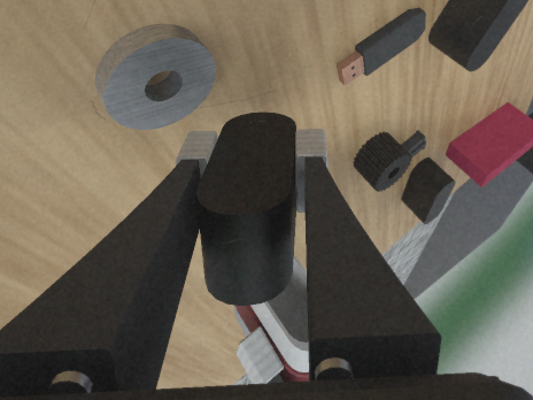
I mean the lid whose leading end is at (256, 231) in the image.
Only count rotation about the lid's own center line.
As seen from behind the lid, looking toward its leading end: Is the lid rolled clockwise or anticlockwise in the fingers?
clockwise
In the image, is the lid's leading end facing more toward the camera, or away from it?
away
